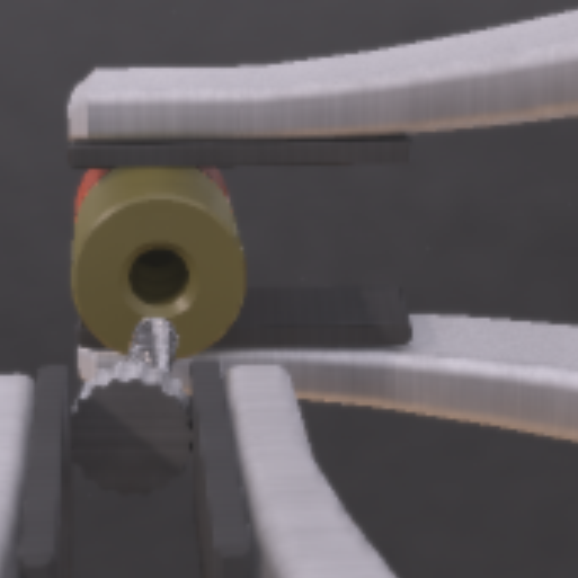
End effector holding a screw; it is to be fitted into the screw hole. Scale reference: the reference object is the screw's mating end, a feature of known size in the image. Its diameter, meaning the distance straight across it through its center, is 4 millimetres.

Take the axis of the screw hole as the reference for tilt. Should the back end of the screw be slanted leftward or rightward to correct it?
It should be slanted rightward.
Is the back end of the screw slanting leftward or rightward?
It slants leftward.
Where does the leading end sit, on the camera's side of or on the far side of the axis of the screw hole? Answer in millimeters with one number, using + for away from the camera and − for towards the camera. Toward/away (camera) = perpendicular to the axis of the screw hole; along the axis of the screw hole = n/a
4
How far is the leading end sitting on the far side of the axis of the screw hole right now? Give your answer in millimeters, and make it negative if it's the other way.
4
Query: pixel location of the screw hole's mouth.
(159, 280)
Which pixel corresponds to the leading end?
(155, 337)
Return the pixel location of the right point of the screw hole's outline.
(189, 277)
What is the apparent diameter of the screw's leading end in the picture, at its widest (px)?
46 px
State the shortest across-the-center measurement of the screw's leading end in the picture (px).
43 px
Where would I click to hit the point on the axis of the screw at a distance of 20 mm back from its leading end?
(132, 426)
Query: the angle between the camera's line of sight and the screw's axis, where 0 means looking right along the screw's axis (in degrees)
20°
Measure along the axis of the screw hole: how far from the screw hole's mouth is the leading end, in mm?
5 mm
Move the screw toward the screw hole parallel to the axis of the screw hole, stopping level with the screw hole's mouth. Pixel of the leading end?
(154, 319)
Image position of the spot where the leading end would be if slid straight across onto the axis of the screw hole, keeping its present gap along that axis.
(161, 297)
